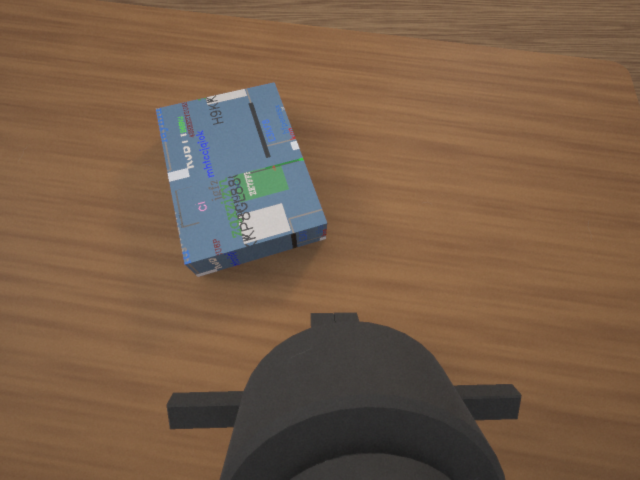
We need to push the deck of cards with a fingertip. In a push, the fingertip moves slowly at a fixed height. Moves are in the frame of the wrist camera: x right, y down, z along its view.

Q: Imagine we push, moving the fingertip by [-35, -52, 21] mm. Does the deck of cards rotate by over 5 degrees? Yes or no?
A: No
